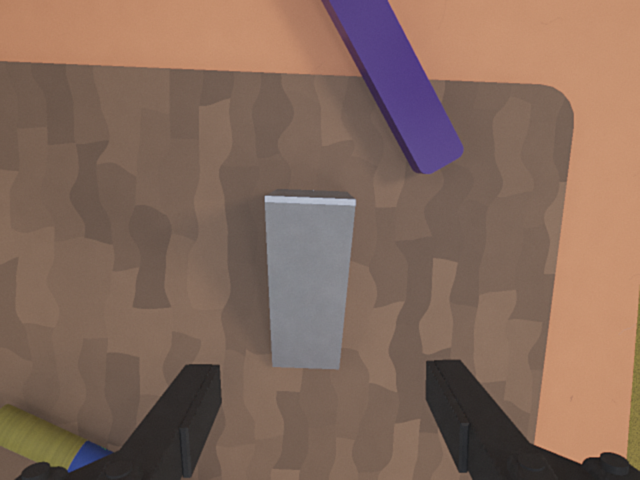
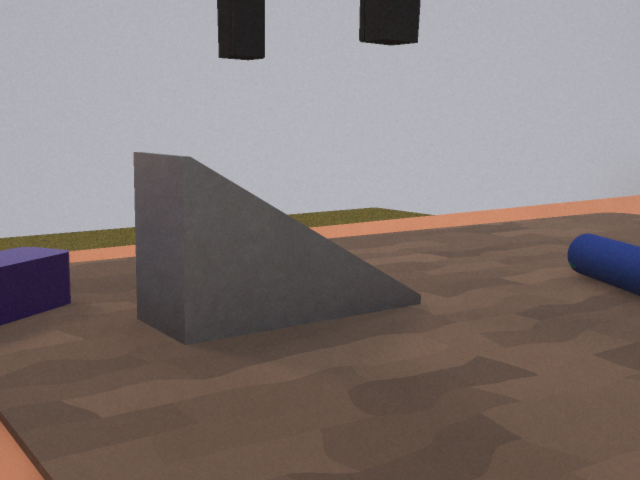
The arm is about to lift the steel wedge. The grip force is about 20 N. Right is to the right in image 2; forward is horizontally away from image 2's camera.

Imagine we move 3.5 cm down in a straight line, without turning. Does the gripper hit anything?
No
